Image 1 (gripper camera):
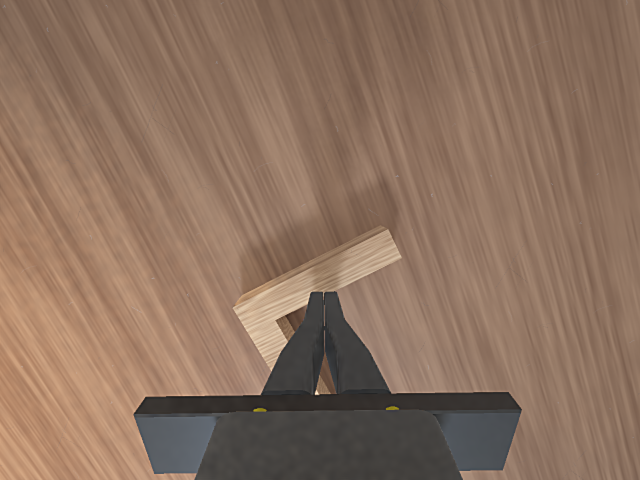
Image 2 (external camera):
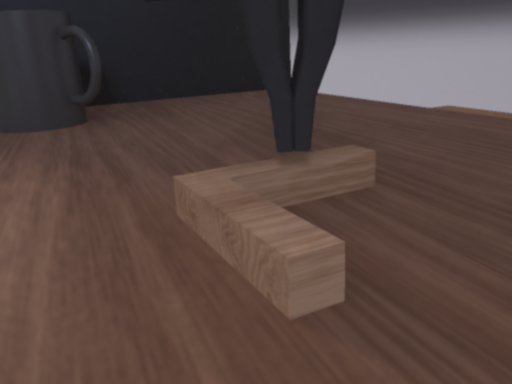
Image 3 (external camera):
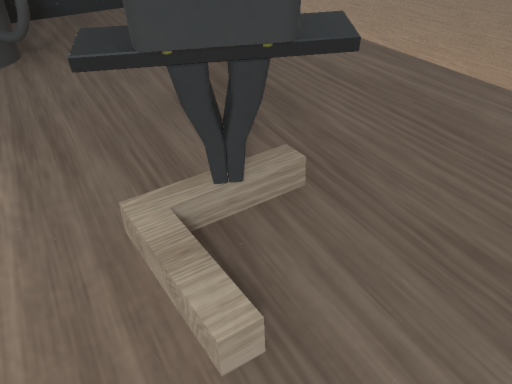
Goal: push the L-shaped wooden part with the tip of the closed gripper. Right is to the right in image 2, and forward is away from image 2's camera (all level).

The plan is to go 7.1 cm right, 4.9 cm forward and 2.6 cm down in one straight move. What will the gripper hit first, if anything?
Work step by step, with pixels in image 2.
Path of the gripper's tip: (291, 143) to (421, 166)
Height above the table: 2.8 cm to 0.1 cm
After 3.4 cm, a finger hits the L-shaped wooden part at (335, 158).
Answer: The L-shaped wooden part
